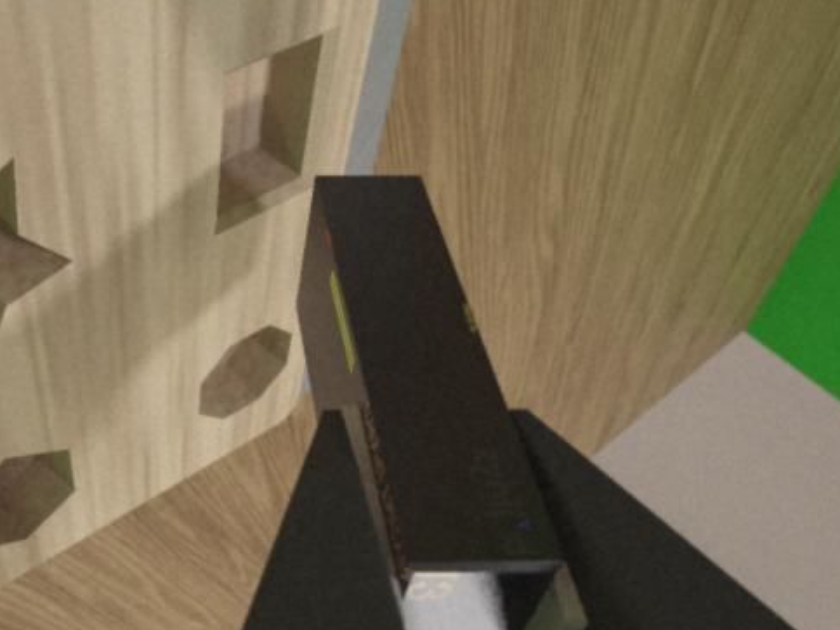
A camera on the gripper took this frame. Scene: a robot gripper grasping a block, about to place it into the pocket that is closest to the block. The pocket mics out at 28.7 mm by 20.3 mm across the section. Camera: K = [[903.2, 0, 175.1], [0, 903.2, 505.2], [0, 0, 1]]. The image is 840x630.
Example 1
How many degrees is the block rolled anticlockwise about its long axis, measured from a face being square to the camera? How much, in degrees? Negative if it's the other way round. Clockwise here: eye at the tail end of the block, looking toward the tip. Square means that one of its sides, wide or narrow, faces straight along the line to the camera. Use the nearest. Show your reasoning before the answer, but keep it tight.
Across its tip, its midline runs from [308, 241] to [398, 241]
Square to the camera, that would run from [309, 256] to [398, 227]
So it's rolled about 22° clockwise
Final answer: -22
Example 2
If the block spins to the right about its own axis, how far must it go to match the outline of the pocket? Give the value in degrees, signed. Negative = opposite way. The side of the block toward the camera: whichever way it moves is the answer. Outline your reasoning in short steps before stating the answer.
Across its tip, its midline runs from [308, 241] to [398, 241]
Matched to the pocket, that would run from [308, 243] to [398, 239]
So it's rolled about 3° to the right
Final answer: -3
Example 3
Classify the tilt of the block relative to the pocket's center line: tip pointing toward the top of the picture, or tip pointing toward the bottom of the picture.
up
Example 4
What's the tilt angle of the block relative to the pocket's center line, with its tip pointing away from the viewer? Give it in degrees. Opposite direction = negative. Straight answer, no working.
30
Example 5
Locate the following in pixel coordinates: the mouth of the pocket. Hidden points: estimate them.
[274, 136]
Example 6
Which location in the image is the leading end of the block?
[353, 241]
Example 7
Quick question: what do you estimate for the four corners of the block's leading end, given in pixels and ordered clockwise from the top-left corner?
[318, 177], [413, 177], [384, 298], [299, 299]
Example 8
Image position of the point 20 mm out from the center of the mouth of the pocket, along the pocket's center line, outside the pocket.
[349, 199]
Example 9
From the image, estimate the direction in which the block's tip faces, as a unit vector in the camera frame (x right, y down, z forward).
[-0.03, -0.77, 0.64]
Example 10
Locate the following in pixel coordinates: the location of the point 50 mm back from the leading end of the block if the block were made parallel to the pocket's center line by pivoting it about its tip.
[586, 443]
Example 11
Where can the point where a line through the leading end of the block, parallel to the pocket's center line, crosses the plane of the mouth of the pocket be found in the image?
[257, 158]
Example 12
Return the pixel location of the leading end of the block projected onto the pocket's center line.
[372, 219]
